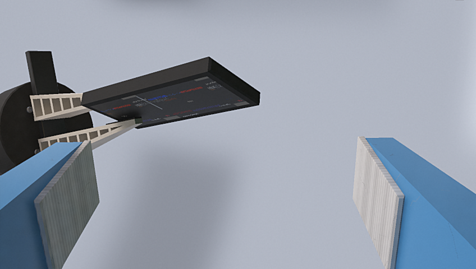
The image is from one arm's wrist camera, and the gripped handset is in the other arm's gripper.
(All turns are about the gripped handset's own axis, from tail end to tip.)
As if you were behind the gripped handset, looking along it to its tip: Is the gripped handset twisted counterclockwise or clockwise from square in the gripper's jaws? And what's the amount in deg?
24° counterclockwise
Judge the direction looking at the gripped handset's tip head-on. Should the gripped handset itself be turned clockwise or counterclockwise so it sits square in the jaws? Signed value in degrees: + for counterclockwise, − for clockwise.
+24
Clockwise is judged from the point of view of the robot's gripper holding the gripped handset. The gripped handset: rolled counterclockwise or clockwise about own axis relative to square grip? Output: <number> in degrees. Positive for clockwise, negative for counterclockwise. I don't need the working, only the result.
-24
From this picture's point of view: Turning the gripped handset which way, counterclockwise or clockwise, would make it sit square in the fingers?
Counterclockwise
